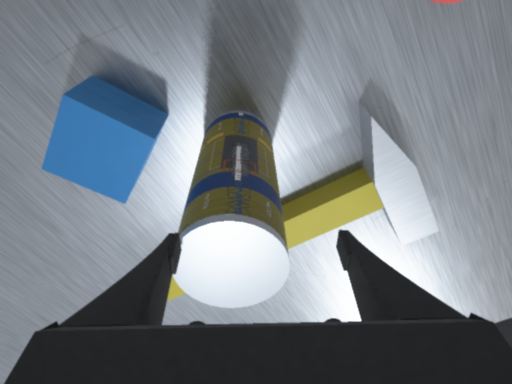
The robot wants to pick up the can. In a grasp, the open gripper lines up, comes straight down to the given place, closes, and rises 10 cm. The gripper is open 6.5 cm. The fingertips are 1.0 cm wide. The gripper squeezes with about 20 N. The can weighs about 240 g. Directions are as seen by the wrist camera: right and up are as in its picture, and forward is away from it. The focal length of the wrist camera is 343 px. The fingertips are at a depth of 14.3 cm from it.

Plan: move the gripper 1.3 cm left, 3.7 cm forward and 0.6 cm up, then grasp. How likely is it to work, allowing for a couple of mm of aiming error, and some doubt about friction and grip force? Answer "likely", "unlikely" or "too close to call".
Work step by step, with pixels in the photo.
Open fingertips: (170, 219) and (294, 217)
Their height above the table: 10.1 cm
Way in: clear.
The fingers overlap it by 3.3 cm from their tips.
Width at the pads: 5.2 cm
Once gripped, the pads press on it head-on.
Weight: about 240 g
Center of mass: (235, 189), 0.3 cm horizontally from the middle of where it's gripped
The pads can hold that.
Answer: likely
